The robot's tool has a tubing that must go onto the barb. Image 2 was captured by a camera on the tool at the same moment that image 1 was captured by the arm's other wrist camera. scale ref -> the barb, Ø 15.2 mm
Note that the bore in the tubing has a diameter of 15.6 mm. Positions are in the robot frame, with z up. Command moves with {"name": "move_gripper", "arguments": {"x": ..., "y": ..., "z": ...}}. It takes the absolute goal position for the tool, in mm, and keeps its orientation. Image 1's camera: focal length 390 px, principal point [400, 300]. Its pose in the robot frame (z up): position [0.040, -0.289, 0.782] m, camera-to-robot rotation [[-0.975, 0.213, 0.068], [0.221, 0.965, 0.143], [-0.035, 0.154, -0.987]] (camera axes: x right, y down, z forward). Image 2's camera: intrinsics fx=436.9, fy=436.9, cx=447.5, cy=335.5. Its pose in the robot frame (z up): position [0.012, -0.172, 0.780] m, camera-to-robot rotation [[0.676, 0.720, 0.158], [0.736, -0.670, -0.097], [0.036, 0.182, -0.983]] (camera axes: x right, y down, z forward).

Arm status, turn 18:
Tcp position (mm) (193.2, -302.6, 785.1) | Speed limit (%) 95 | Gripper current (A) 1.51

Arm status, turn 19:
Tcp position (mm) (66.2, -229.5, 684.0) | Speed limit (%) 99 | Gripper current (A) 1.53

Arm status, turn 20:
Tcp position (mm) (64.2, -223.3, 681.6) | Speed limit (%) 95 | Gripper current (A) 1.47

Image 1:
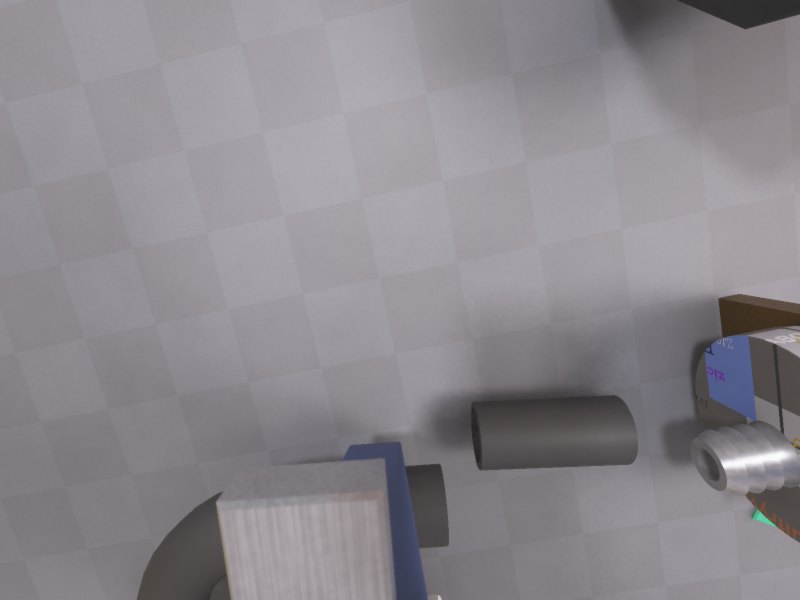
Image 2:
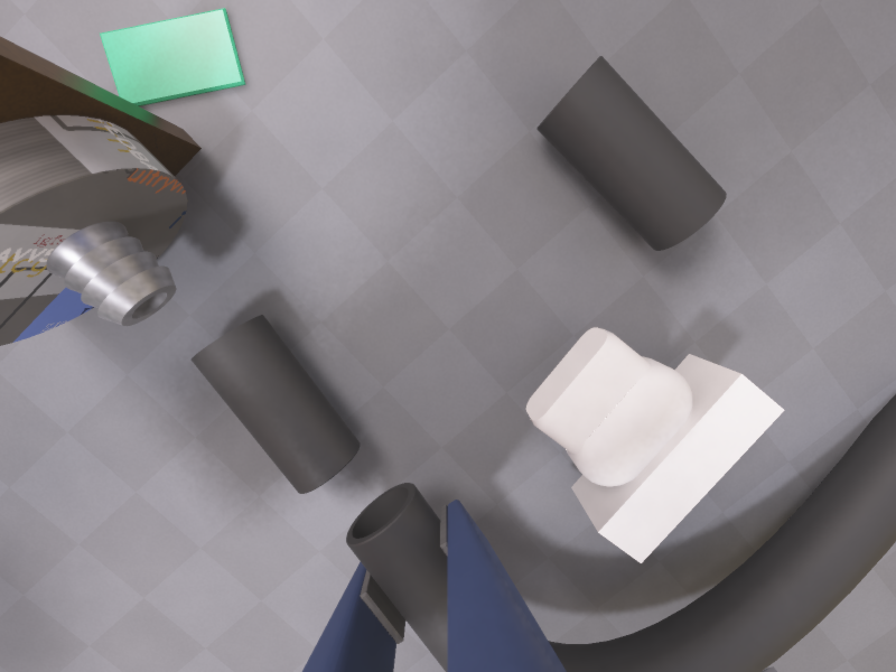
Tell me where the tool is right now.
(64.2, -223.3, 681.6)

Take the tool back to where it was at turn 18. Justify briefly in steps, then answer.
Now at (64.2, -223.3, 681.6)
Move by (129.0, -79.3, 103.5)
x: 64.2 + 129.0 = 193.2
y: -223.3 - 79.3 = -302.6
z: 681.6 + 103.5 = 785.1
Final answer: {"name": "move_gripper", "arguments": {"x": 193.2, "y": -302.6, "z": 785.1}}

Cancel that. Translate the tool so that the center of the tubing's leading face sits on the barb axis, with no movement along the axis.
{"name": "move_gripper", "arguments": {"x": 64.2, "y": -223.2, "z": 684.7}}

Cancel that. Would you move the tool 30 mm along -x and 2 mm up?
{"name": "move_gripper", "arguments": {"x": 34.2, "y": -223.3, "z": 683.6}}
